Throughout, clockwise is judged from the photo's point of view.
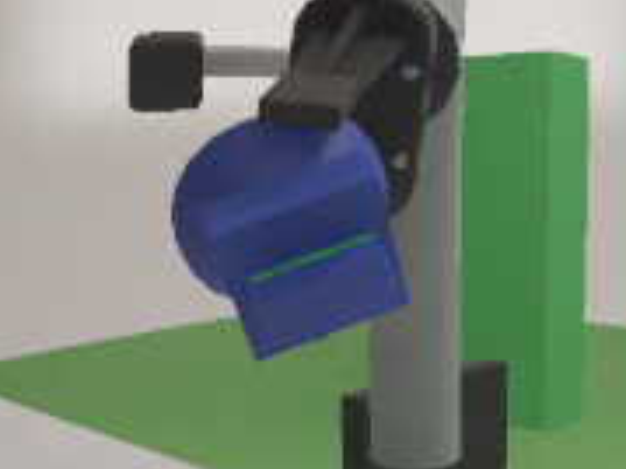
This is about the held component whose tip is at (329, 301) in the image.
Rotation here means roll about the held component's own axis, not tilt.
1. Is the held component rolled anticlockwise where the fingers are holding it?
yes
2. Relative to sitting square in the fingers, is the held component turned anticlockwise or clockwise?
anticlockwise
